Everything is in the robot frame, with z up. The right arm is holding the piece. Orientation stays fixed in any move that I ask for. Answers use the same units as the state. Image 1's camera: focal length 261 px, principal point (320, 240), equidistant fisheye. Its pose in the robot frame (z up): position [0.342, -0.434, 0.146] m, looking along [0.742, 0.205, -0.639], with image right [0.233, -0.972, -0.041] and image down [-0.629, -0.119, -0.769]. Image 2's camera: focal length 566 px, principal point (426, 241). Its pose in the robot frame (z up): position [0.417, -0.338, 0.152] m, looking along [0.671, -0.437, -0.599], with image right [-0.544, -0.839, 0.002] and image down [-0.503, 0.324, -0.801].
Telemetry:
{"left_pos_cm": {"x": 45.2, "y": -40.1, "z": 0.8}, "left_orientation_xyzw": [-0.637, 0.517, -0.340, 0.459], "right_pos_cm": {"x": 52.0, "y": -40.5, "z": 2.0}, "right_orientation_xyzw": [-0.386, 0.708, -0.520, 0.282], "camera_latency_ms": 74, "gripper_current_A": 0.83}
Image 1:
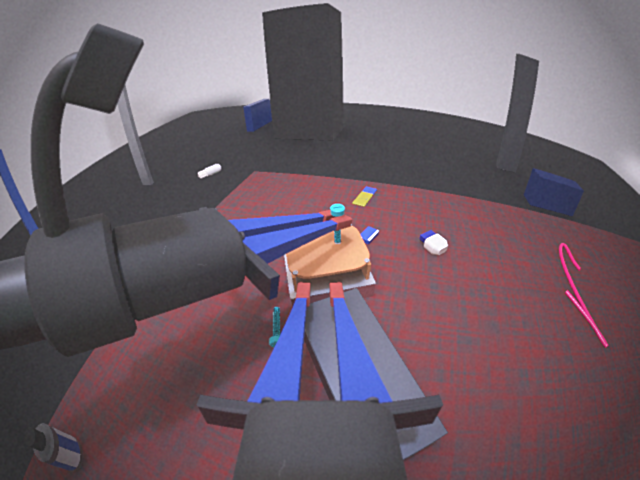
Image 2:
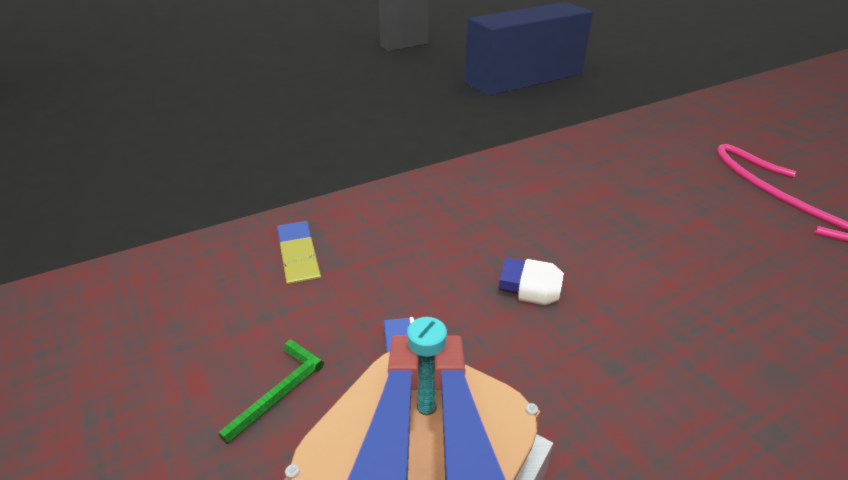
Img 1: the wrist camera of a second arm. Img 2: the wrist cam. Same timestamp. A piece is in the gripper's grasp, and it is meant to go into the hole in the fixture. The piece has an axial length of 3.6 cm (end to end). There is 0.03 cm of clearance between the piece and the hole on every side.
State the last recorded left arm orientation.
[-0.637, 0.517, -0.340, 0.459]

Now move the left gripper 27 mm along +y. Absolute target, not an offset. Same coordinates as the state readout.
{"x": 45.2, "y": -37.4, "z": 0.8}
